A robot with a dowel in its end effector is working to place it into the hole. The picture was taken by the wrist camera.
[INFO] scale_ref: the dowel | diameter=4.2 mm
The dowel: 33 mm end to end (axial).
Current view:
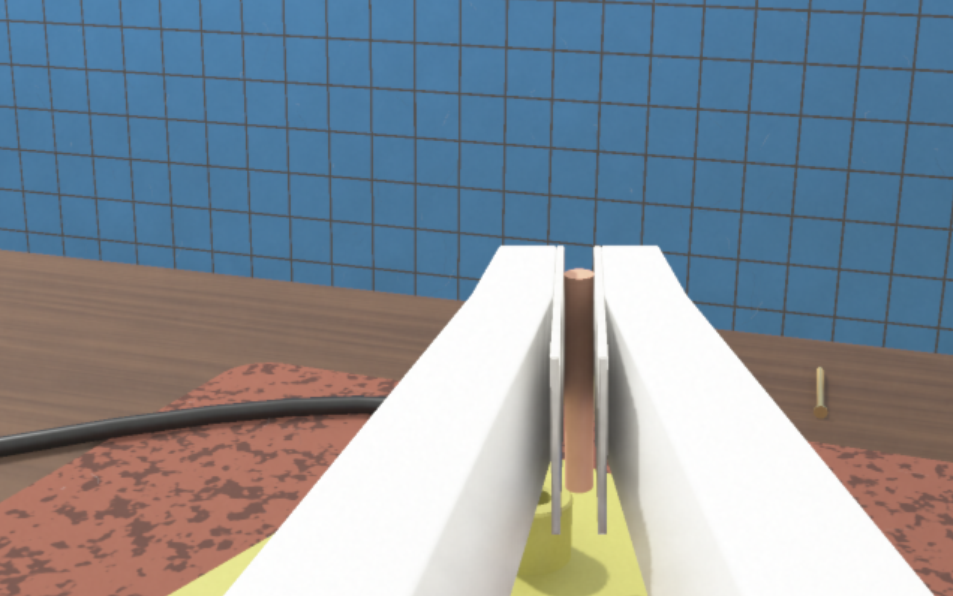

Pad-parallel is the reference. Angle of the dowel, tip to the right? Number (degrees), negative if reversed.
0
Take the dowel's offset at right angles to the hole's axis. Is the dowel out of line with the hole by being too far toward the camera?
Yes
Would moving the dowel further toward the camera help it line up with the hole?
No
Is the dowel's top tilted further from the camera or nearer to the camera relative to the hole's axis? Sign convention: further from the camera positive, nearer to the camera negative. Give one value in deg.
-3
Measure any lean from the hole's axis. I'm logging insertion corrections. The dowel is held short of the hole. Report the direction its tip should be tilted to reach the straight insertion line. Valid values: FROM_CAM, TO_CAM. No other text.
TO_CAM
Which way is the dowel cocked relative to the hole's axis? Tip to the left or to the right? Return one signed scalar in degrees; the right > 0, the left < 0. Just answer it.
+2
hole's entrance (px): (533, 495)
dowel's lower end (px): (579, 485)
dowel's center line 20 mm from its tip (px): (579, 360)
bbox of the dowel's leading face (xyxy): [564, 478, 593, 493]
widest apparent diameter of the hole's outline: 37 px
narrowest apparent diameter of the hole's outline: 18 px
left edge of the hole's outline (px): (514, 494)
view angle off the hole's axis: 62 deg
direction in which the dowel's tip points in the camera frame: [0.00, 0.96, 0.29]
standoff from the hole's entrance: 4.0 mm
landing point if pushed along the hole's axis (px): (578, 510)
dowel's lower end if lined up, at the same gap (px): (533, 470)
